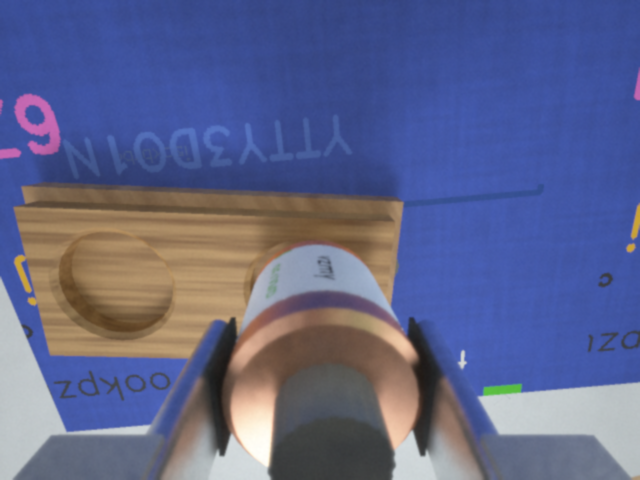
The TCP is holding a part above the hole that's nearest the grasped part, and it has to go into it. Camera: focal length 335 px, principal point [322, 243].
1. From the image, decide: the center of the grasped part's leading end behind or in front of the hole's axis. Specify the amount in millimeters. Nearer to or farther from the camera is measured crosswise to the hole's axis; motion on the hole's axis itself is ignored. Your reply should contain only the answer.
In front, 5 mm

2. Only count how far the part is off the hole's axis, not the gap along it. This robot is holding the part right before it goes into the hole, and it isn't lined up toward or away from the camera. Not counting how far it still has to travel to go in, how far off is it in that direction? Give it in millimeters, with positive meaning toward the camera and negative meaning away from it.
+5 mm

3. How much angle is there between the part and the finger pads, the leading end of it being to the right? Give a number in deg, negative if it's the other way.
-4

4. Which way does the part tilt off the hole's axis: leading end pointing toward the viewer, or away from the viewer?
Away

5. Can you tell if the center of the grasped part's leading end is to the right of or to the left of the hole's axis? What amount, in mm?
Right, 4 mm

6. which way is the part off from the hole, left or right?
right

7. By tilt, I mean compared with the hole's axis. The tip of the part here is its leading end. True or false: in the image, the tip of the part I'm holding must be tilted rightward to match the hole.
True

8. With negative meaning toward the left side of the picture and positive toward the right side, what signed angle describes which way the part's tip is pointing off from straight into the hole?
-2°

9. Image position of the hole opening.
[304, 292]

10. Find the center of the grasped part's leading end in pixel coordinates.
[314, 296]

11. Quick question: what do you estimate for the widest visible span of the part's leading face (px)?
108 px

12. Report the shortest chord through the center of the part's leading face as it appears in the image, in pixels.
98 px

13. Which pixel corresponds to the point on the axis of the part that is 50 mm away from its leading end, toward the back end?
[327, 420]

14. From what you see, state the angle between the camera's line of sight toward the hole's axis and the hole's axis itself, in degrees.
27 degrees

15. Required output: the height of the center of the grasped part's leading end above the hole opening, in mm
12 mm

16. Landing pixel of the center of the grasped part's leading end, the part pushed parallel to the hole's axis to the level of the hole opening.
[314, 280]
